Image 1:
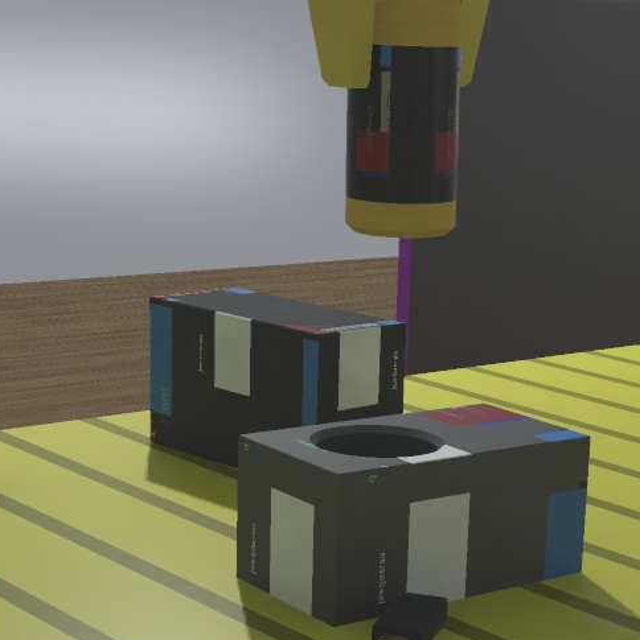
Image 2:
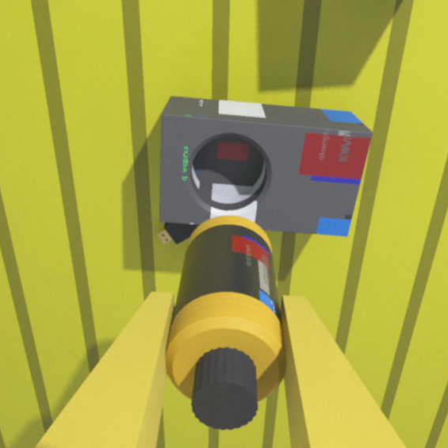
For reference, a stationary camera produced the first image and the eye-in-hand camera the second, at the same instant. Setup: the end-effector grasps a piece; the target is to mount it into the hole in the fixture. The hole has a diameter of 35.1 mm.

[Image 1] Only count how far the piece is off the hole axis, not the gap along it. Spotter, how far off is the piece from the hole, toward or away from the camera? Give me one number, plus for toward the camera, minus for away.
+6 mm

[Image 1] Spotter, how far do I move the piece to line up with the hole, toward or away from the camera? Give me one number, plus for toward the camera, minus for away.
-6 mm

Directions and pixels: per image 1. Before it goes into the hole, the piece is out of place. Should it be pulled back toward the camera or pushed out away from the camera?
Pushed out

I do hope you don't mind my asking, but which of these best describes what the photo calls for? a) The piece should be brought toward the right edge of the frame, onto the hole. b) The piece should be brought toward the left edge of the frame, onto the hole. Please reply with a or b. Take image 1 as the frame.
b
